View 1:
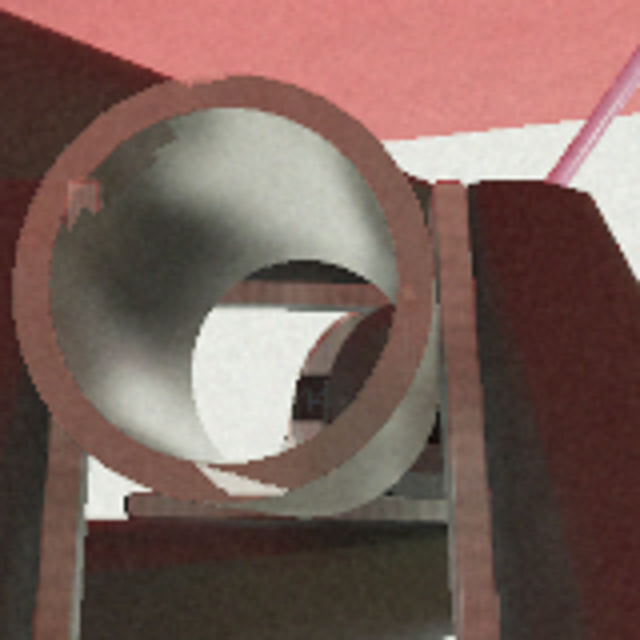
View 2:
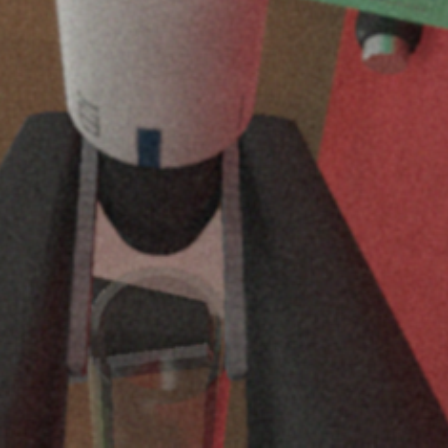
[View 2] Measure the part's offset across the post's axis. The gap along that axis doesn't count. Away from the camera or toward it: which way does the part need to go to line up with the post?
away
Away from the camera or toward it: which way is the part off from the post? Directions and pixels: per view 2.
toward
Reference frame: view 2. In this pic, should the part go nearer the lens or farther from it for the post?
Farther
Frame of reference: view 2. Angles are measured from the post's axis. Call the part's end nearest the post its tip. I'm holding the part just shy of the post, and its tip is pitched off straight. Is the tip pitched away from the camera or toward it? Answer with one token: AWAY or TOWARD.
AWAY
